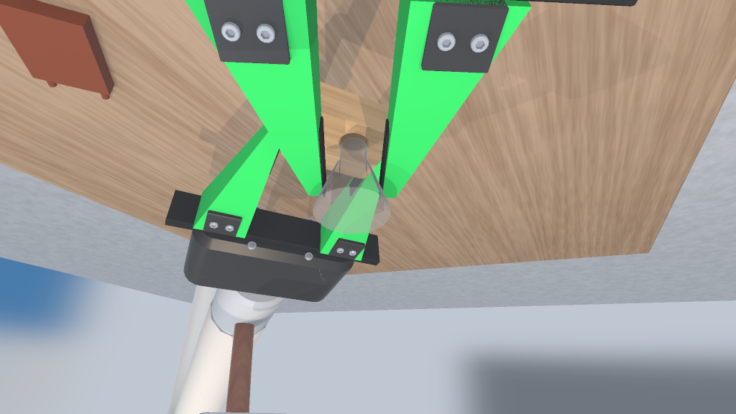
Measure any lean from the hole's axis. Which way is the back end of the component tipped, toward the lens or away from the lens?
Toward the lens
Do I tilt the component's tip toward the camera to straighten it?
Yes.
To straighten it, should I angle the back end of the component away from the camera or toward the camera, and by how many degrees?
Away from the camera, 7 degrees
